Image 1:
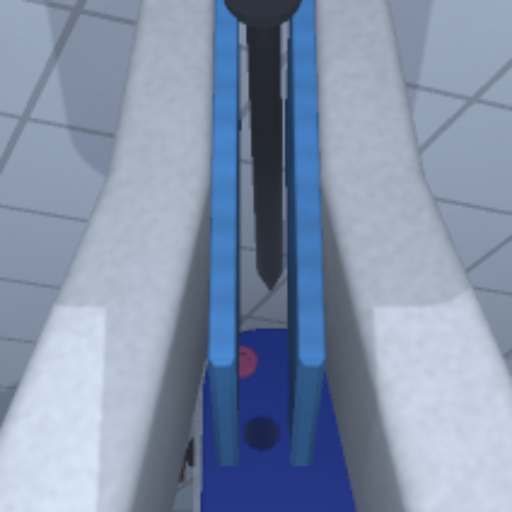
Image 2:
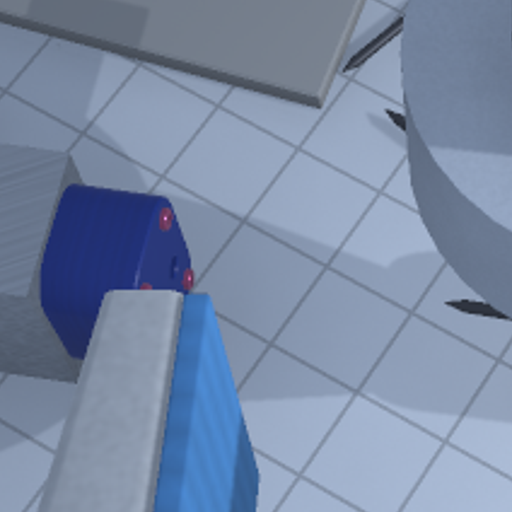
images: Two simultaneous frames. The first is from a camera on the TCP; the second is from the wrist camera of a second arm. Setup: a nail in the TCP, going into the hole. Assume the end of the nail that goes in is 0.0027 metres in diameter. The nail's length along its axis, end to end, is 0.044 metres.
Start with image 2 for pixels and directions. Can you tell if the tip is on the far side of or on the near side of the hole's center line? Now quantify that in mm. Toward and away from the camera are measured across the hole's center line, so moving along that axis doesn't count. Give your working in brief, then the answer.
Image 2: tip at (445,302), hole at (174,267)
Image 1: tip at (270,288), hole at (261,432)
Let g be the gap along the axis, d the offset away from image 2's camera, and s the offset downward in image 2
s ≈ -0.8 mm
In image 2 it looks 53.4 mm out along the axis: 0.96 g + 0.27 d = 53.4
In image 1 it looks 14.0 mm out along the axis: 0.3 g + 0.85 d + 0.44 s = 14.0
Solving: g = 56.5 mm, d = -3.1 mm
Final answer: near side, 3.1 mm
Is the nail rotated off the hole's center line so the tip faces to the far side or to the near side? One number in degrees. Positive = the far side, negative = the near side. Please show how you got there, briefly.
If it were straight, the nail would be seen about 85° from end-on
It's seen about 91° from end-on
Its back end leans 91 - 85 = 6° to the far side, so its tip points to the near side
Final answer: -6
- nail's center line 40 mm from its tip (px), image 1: (263,27)
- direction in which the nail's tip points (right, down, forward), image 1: [0.02, 0.61, 0.79]
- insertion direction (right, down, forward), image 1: [0.00, 0.53, 0.85]
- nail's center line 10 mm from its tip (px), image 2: (494,311)
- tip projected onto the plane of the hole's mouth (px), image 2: (170,263)
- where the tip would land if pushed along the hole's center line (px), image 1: (265,452)
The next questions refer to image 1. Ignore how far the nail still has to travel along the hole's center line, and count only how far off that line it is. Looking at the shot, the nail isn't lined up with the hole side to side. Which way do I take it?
Left
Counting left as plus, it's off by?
-0.7 mm
